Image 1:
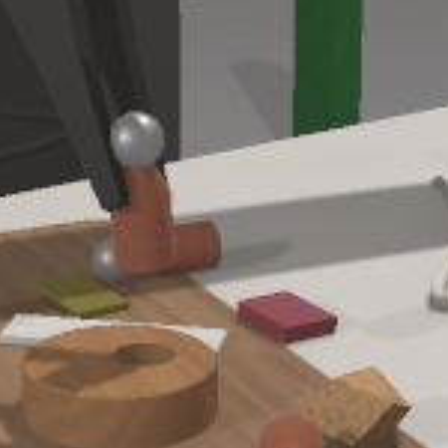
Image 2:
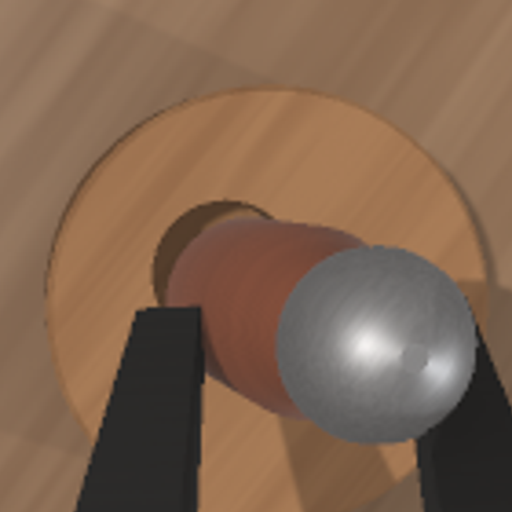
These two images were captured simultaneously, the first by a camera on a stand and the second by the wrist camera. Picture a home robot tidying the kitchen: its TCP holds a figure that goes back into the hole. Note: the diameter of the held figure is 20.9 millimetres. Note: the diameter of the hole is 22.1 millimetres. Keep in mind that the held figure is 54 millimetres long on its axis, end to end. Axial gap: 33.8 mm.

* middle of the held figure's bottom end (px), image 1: (144, 260)
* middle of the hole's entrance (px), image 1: (143, 354)
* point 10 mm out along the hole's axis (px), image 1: (143, 327)
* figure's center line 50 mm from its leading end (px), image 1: (134, 124)
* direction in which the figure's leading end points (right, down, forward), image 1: [0.08, 0.90, 0.42]
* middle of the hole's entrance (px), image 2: (226, 274)
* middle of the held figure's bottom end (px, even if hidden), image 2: (247, 301)
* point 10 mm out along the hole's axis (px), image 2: (236, 280)
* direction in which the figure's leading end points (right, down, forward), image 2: [-0.35, 0.04, 0.94]
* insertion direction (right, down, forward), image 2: [-0.24, 0.03, 0.97]
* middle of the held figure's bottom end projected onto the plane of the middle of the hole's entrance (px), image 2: (211, 276)
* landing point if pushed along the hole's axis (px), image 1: (146, 352)
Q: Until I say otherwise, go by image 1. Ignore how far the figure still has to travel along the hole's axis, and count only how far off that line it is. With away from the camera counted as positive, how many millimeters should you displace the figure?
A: -1.9 mm
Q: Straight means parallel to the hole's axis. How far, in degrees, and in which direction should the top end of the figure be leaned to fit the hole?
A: 3° to the right
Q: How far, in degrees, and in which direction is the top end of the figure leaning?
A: 3° to the left
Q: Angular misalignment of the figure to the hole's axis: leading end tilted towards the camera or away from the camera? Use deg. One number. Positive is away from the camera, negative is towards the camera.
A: 6
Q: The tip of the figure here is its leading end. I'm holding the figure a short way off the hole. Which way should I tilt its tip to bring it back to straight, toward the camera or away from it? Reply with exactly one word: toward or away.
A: toward
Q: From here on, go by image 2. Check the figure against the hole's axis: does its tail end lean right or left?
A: right
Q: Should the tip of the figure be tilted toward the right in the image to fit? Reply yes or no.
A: yes
